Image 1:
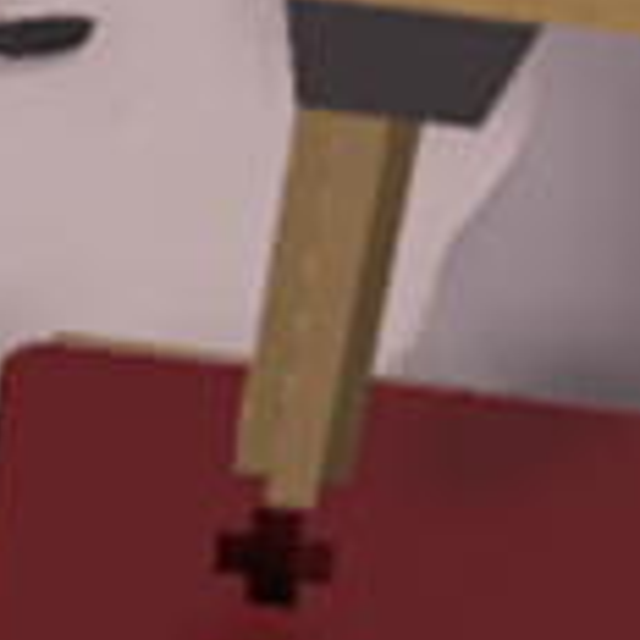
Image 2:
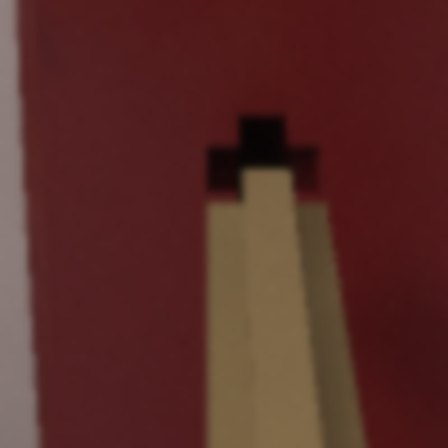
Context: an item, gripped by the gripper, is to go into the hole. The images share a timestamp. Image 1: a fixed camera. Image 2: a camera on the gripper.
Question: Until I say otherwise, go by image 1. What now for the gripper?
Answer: It's lined up and straight, so push it straight in.
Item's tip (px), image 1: [292, 463]
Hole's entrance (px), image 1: [274, 557]
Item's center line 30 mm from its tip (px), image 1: [342, 201]
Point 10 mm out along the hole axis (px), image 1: [290, 478]
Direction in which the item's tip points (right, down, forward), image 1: [-0.14, 0.71, 0.69]
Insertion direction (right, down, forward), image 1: [-0.14, 0.71, 0.69]
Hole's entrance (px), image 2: [262, 169]
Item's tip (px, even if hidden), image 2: [266, 222]
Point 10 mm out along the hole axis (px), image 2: [266, 213]
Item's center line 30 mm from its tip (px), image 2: [280, 402]
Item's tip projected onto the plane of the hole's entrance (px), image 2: [262, 169]
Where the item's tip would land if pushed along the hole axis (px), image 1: [274, 557]
